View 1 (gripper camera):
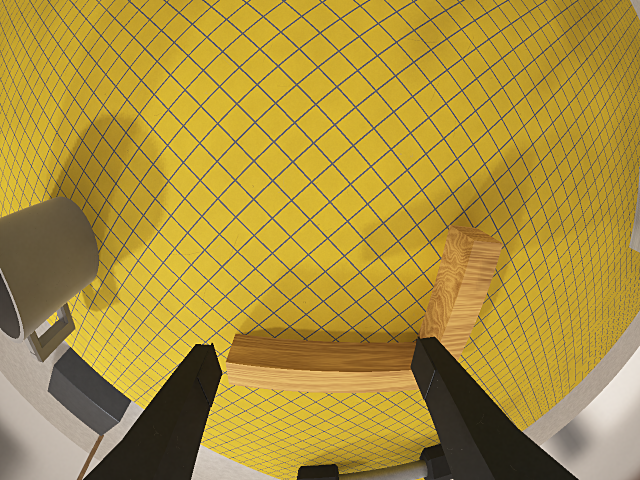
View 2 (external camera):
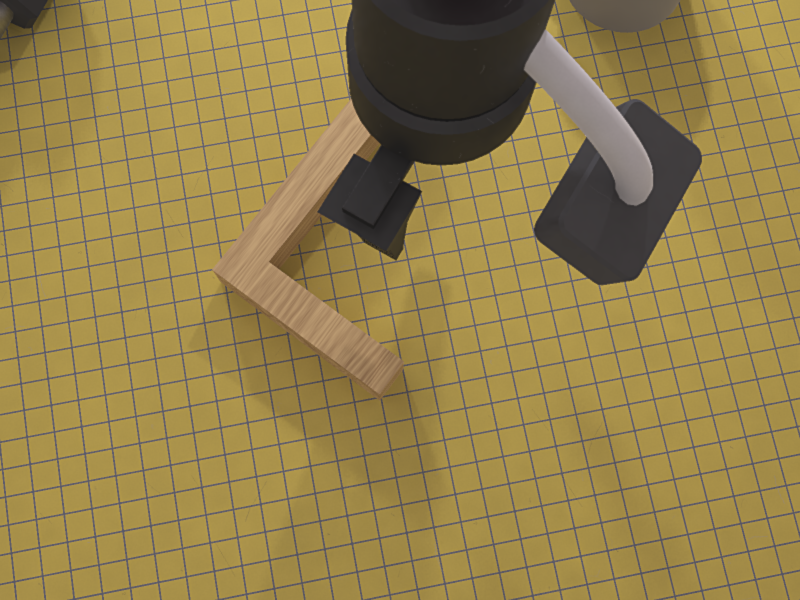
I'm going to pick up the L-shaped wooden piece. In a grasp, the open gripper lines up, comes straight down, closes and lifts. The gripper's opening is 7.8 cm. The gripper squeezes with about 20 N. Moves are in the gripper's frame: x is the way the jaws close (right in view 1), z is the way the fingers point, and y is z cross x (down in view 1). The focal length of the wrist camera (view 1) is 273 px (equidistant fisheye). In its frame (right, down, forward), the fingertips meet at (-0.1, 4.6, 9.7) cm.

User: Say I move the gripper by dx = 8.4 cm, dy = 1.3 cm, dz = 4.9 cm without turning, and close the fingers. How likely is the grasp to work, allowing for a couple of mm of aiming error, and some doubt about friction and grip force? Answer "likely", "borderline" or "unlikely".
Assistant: likely

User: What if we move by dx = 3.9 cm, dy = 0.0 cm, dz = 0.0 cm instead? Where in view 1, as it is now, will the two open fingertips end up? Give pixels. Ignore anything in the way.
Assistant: (314, 360) and (490, 338)

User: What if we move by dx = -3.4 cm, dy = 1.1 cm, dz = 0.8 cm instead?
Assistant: (164, 357) and (328, 365)
